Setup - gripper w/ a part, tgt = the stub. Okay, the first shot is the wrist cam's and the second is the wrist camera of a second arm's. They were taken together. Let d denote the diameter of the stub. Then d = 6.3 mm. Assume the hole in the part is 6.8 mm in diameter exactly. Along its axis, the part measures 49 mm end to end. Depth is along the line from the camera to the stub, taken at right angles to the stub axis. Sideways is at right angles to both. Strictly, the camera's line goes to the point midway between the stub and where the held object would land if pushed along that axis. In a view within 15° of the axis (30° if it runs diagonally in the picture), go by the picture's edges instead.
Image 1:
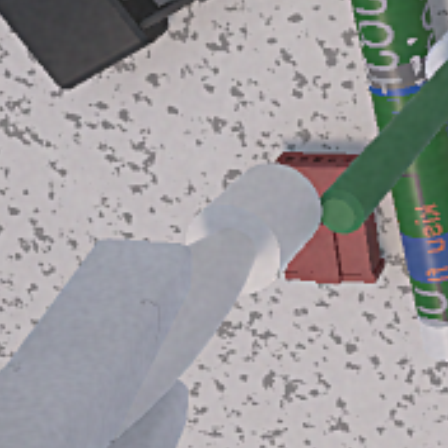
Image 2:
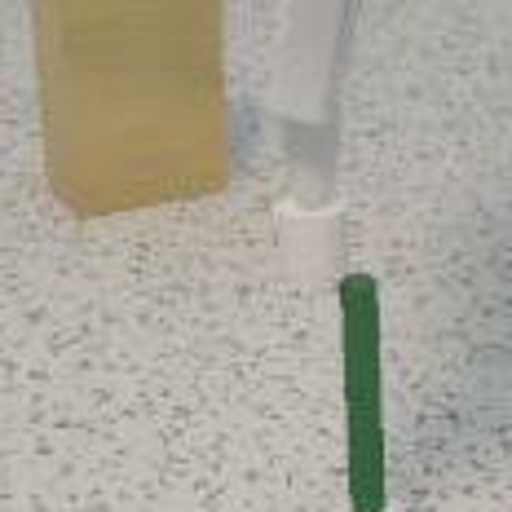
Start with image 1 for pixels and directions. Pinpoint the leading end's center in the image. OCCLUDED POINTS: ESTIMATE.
(278,204)
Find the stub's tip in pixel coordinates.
(337,215)
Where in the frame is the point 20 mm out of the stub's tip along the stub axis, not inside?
(256,308)
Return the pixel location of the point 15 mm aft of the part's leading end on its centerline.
(216,267)
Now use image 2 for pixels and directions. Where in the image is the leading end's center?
(314,271)
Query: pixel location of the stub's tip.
(358,277)
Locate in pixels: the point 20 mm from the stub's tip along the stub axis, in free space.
(353,160)
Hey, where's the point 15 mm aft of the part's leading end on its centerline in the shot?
(311,183)
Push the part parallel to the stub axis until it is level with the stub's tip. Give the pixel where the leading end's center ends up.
(314,276)
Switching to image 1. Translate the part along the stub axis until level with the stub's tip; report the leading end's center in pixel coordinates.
(281,200)
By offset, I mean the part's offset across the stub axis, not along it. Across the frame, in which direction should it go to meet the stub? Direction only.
right
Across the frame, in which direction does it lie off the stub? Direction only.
left
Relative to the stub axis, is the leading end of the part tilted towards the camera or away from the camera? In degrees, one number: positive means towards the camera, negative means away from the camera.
-2
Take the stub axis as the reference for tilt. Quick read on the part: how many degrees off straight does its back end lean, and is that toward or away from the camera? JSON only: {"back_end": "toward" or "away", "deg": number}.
{"back_end": "toward", "deg": 2}
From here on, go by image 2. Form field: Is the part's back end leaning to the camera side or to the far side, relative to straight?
The back end leans 2° to the far side.
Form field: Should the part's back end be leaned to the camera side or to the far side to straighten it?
The back end should be leaned 2° to the camera side.
